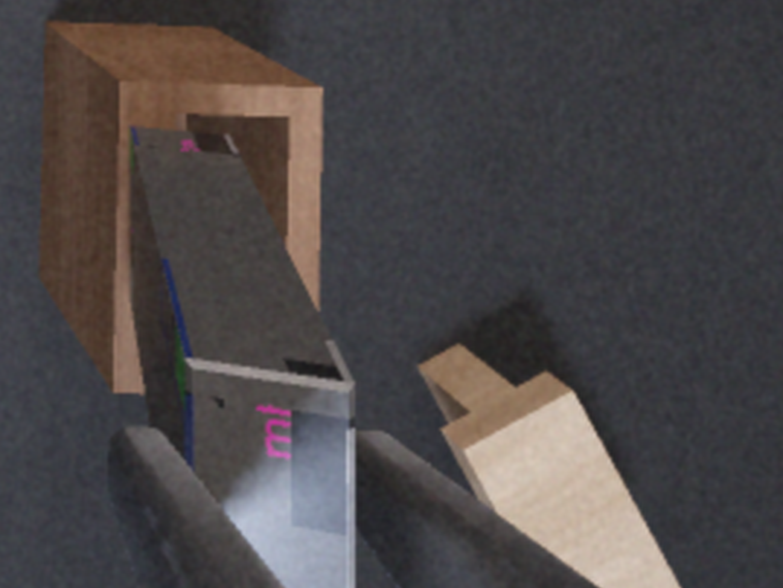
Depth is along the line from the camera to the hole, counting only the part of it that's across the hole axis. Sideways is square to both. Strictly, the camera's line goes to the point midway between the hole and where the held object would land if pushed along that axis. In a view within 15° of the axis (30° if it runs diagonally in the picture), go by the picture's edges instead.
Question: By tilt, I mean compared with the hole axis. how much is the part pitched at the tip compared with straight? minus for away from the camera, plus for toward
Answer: -13°
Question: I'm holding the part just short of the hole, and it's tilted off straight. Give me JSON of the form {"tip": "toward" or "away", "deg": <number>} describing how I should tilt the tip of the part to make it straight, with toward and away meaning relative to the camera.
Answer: {"tip": "toward", "deg": 13}
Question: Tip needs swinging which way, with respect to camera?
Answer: Toward the camera.
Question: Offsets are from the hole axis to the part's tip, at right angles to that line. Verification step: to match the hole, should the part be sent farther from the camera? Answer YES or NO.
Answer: YES
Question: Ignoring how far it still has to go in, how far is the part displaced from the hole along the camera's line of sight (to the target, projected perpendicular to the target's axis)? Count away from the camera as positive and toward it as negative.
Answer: -8.1 mm
